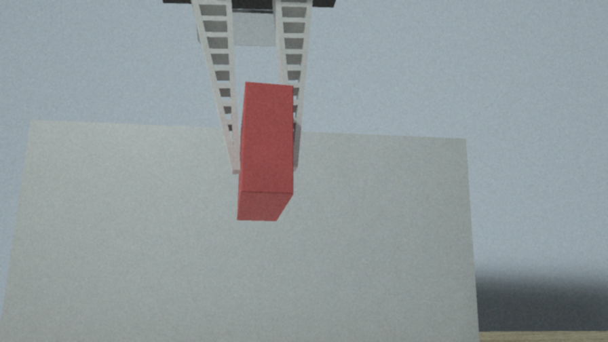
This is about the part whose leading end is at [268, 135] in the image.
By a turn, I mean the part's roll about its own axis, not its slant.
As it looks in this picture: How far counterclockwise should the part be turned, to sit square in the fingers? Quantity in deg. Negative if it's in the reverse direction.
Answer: 5
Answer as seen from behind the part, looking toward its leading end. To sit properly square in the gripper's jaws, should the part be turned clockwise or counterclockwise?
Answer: Clockwise
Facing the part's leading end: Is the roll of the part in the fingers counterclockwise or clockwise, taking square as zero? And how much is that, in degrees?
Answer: Clockwise, 5°
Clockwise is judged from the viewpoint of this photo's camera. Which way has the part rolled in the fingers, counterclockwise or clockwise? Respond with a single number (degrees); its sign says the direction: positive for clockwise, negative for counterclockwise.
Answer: 5
